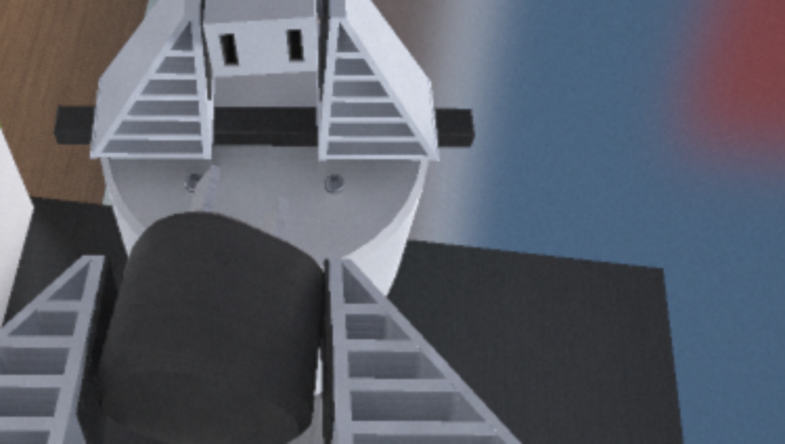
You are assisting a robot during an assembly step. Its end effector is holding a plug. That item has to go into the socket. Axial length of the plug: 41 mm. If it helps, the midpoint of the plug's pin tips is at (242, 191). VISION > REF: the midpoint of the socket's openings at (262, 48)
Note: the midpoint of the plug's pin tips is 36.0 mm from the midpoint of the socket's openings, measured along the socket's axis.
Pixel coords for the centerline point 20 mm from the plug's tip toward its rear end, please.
(224, 290)
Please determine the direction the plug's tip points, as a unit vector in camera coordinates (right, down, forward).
[0.11, -0.80, 0.59]
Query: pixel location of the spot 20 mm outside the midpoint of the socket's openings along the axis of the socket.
(259, 122)
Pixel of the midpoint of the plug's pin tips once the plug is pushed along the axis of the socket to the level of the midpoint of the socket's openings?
(249, 49)
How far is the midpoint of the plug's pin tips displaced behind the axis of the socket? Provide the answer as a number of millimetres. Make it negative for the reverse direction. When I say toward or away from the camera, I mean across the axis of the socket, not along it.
0
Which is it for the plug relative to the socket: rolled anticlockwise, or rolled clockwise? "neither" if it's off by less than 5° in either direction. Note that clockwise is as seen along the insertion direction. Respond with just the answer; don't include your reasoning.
Clockwise
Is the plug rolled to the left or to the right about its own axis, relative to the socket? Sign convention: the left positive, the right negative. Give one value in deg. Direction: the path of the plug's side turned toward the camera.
-35.5
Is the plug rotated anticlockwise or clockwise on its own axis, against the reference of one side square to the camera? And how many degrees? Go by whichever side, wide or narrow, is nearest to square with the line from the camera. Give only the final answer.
21.3° clockwise
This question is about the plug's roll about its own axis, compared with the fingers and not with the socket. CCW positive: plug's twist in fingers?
-29.8°
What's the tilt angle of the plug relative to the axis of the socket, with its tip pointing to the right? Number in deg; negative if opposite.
5.8
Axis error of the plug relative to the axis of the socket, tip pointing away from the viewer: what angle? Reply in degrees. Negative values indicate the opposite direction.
-0.4
